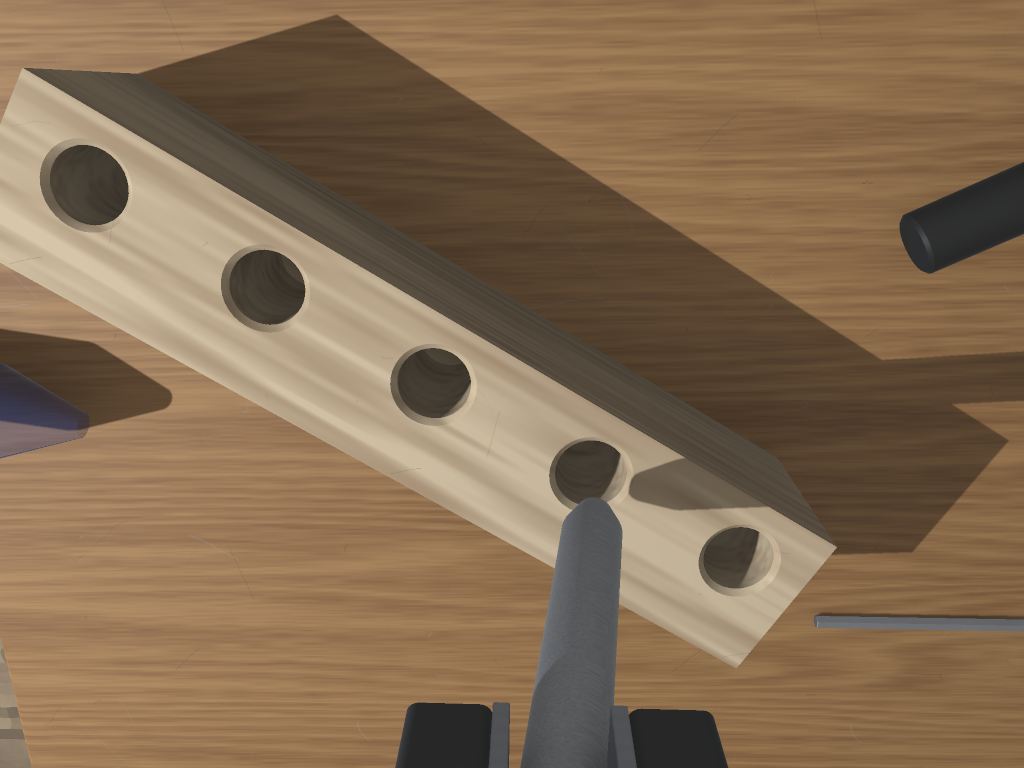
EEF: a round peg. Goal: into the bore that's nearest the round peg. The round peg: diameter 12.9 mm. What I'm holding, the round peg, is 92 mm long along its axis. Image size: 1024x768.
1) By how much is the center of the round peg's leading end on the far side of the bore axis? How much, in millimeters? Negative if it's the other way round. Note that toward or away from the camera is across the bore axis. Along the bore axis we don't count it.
3.9
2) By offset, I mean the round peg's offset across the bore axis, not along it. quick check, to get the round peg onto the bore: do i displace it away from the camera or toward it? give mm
toward the camera, 3.9 mm
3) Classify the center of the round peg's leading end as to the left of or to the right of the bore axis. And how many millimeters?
0.6 mm left
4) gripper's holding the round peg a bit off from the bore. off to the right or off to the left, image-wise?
to the left
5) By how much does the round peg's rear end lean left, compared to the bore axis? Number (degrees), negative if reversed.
8
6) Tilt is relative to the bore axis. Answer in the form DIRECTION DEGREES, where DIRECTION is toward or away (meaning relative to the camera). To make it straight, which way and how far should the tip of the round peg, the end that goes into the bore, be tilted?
away 3
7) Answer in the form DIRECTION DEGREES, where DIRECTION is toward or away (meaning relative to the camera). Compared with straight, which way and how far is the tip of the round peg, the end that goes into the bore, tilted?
toward 3
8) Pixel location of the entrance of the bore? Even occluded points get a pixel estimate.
(591, 476)
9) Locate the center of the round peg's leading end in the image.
(594, 513)
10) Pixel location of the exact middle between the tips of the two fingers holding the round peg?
(557, 766)
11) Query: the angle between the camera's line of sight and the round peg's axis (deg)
31
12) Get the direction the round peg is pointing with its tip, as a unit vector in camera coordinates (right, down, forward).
[0.15, -0.37, 0.92]
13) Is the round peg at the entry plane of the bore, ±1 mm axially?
no
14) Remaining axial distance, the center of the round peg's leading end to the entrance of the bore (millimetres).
11.0 mm
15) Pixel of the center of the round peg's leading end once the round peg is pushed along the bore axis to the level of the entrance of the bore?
(590, 491)
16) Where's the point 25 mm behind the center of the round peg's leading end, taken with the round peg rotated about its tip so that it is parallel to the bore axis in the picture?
(602, 573)
